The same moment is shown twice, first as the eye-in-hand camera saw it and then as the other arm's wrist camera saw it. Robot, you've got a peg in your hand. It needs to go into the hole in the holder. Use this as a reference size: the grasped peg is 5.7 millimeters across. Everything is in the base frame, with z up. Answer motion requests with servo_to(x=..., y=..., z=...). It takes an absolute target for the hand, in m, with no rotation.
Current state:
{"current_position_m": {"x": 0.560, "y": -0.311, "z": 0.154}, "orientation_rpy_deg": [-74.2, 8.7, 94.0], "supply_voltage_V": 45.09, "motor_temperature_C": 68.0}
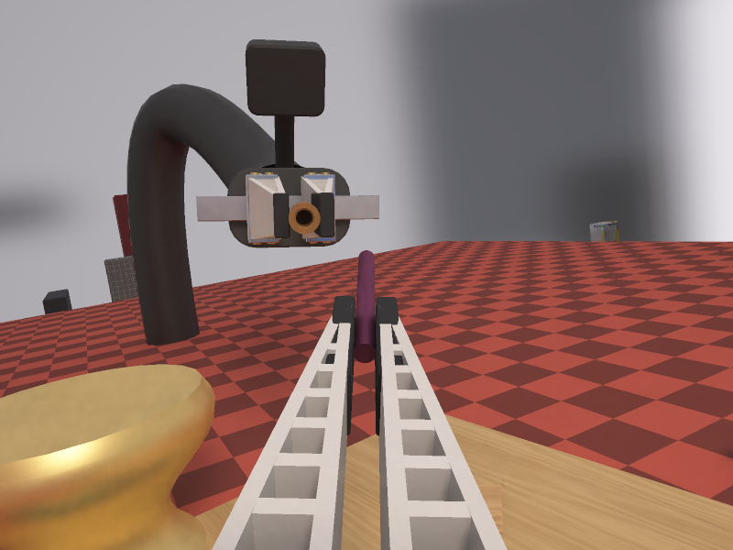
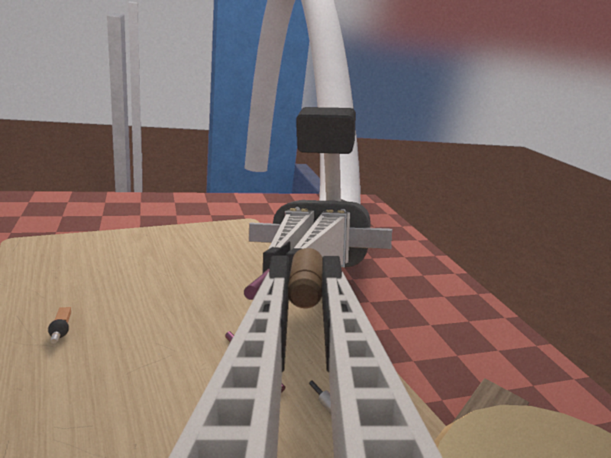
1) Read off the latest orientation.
[-74.2, 8.7, 94.0]
